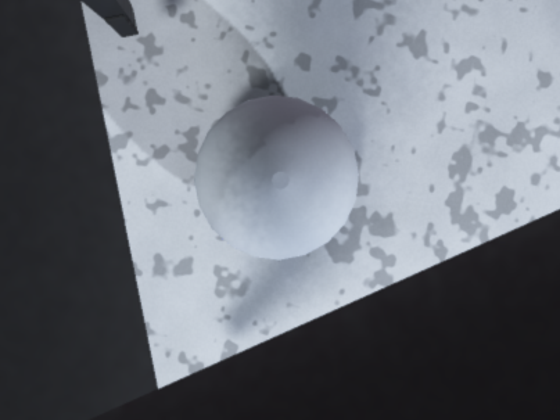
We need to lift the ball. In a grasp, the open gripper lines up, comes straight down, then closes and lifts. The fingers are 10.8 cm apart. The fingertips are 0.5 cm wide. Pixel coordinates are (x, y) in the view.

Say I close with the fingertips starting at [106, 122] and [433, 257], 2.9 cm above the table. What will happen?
It's held firmly, and lifts cleanly.
